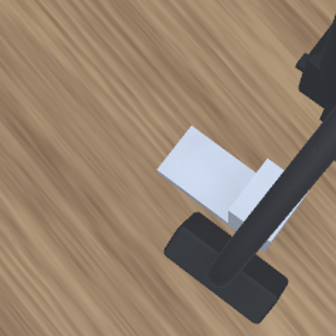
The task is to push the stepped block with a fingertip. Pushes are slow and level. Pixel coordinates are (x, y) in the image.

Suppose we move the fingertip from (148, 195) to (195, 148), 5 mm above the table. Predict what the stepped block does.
It slides, and turns clockwise by about 35° (seen from above).
